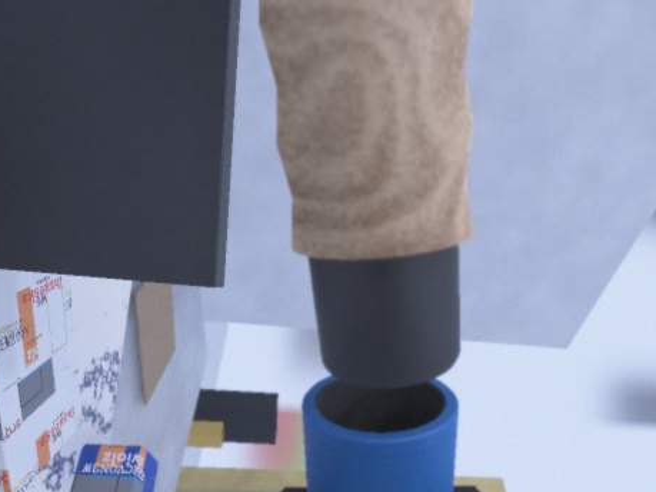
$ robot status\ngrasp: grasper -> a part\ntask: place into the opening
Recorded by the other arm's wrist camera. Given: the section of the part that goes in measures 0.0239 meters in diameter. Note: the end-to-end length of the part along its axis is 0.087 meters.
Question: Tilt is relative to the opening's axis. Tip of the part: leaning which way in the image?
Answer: Right
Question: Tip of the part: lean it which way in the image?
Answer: Left
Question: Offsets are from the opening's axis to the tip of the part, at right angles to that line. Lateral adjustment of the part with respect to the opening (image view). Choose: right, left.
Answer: Left
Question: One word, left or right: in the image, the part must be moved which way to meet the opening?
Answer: left
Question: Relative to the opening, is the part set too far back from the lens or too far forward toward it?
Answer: Too far forward toward the lens, 5 mm.
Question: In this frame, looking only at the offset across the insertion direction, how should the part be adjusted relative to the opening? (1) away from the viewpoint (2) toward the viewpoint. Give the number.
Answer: 1
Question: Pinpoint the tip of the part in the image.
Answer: [390, 357]
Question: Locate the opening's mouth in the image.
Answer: [380, 398]
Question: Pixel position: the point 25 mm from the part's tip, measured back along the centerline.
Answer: [379, 210]
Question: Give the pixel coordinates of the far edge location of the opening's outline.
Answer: [380, 371]
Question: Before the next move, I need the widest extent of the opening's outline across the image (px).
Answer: 127 px
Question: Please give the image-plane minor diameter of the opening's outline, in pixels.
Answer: 60 px
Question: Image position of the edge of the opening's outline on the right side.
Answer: [443, 398]
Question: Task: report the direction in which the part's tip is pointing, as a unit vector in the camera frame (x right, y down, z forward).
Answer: [0.08, 0.92, 0.38]
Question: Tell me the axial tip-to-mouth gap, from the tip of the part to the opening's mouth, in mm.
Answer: 10 mm
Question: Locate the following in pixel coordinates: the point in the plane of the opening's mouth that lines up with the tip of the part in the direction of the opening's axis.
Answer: [390, 410]
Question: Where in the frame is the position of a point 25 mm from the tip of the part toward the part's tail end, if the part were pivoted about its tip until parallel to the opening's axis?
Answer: [392, 209]
